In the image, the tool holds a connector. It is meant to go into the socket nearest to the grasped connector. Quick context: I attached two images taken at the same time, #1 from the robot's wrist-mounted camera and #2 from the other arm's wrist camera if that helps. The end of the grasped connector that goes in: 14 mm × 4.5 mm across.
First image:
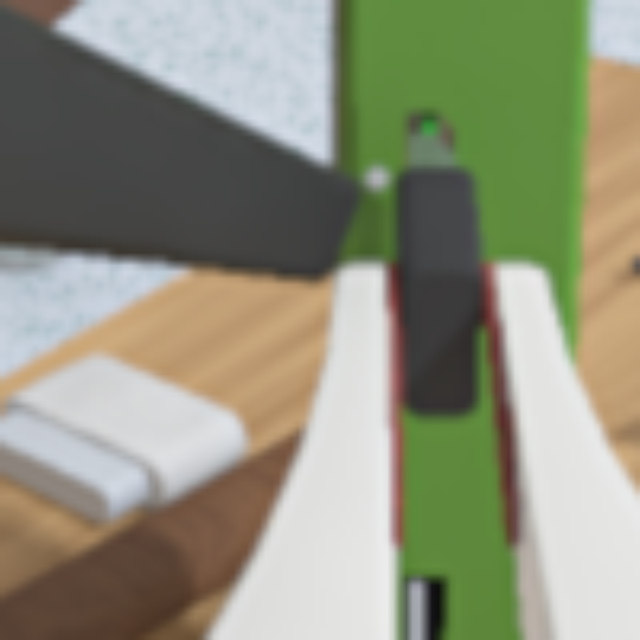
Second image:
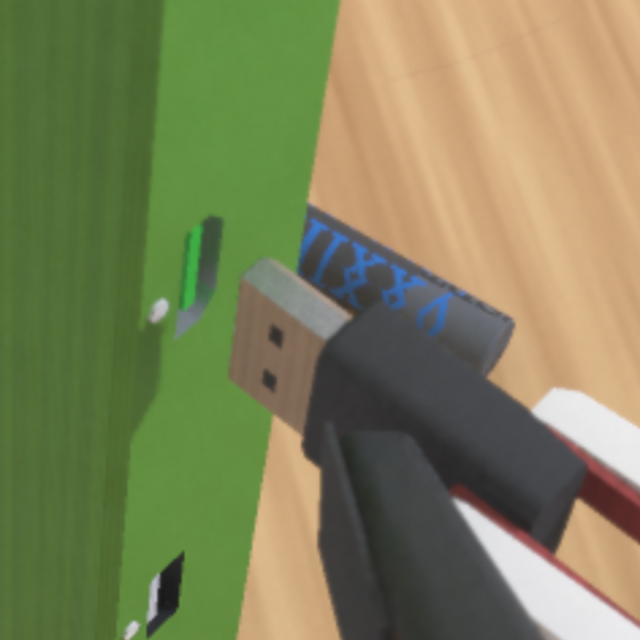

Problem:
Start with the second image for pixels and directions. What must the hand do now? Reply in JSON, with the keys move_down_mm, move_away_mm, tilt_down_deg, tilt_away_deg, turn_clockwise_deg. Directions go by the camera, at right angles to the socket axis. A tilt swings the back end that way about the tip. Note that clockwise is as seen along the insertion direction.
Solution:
{"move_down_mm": 0.0, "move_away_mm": 0.0, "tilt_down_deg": 0, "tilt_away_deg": 0, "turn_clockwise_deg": 0}
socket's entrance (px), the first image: (429, 177)
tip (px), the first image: (431, 200)
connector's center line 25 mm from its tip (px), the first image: (439, 323)
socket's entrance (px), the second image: (200, 272)
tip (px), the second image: (250, 311)
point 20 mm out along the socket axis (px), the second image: (392, 419)
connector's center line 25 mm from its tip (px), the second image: (502, 502)
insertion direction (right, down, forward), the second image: [-0.71, -0.53, 0.46]
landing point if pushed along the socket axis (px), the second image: (200, 272)
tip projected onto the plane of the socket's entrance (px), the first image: (429, 177)
